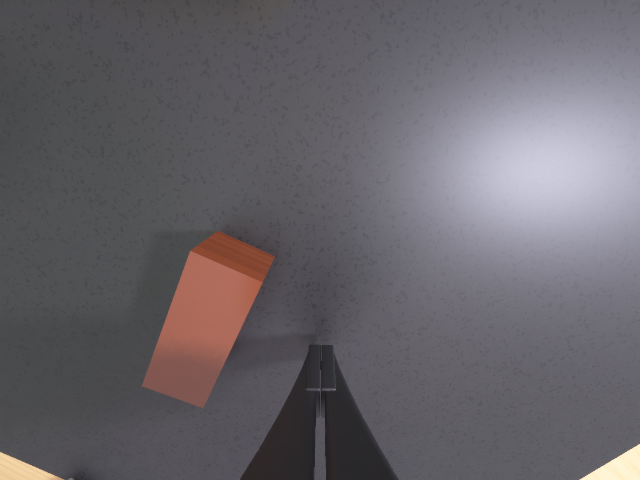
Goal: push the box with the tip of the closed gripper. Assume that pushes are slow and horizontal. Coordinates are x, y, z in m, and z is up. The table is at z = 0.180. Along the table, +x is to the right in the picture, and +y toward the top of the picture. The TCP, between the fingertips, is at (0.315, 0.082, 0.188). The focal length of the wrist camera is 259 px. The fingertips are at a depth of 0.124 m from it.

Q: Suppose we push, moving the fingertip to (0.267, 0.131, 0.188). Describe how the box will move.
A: It slides, and turns counterclockwise by about 45° (seen from above).
